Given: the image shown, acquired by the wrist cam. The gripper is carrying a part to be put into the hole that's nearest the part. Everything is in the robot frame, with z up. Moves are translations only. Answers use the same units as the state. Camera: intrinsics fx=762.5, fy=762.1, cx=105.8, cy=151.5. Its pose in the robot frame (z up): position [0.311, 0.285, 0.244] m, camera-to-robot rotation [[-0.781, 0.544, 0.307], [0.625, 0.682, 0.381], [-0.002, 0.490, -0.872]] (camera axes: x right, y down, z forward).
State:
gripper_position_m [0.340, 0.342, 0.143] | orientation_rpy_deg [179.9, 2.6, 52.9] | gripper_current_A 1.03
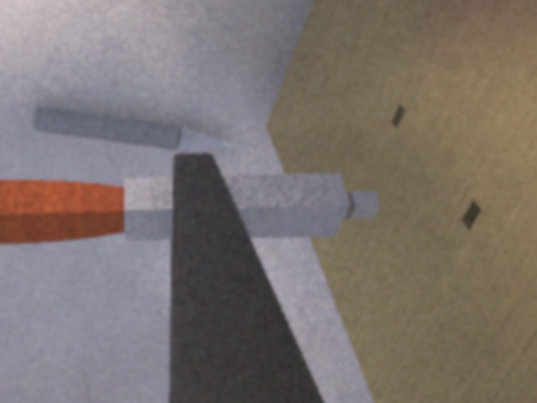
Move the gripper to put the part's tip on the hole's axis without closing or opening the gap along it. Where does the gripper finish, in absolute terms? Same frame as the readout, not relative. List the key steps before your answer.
Now at [0.340, 0.342, 0.143]
Move by [0.000, 0.000, -0.003]
x: 0.340 + 0.000 = 0.340
y: 0.342 + 0.000 = 0.342
z: 0.143 - 0.003 = 0.140
Final answer: [0.340, 0.342, 0.140]
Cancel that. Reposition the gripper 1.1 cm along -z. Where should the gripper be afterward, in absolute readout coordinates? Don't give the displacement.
[0.340, 0.342, 0.132]
